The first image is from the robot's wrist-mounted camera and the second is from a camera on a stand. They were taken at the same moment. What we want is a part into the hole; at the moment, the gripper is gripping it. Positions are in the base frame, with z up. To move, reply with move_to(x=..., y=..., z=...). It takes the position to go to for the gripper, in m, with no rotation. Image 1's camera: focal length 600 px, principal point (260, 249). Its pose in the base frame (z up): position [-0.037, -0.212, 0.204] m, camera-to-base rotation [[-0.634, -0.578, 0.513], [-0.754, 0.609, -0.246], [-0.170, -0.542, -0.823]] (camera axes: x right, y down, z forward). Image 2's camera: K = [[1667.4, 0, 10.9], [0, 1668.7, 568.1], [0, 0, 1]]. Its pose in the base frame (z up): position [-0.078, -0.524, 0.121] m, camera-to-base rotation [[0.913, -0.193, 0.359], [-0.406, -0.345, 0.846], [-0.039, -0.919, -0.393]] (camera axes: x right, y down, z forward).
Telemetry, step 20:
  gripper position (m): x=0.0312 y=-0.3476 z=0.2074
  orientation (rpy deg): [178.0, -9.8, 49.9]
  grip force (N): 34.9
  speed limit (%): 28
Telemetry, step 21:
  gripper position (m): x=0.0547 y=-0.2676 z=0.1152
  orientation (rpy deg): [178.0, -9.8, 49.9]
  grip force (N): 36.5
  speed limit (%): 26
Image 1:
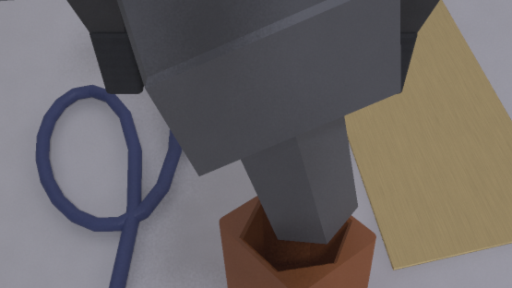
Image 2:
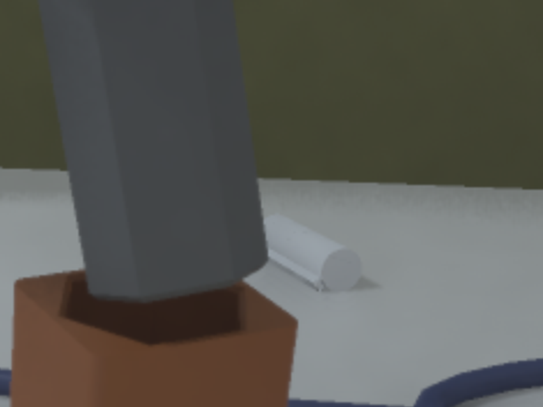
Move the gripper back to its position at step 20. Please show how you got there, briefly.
Now at x=0.0547 y=-0.2676 z=0.1152
Move by x=-0.0235 y=-0.0800 z=0.0922
x: 0.0547 - 0.0235 = 0.0312
y: -0.2676 - 0.0800 = -0.3476
z: 0.1152 + 0.0922 = 0.2074
=> move_to(x=0.0312, y=-0.3476, z=0.2074)
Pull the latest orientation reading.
[178.0, -9.8, 49.9]
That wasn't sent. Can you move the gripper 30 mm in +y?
move_to(x=0.0547, y=-0.2376, z=0.1152)
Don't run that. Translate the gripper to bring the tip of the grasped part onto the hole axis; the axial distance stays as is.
move_to(x=0.0537, y=-0.2612, z=0.1163)
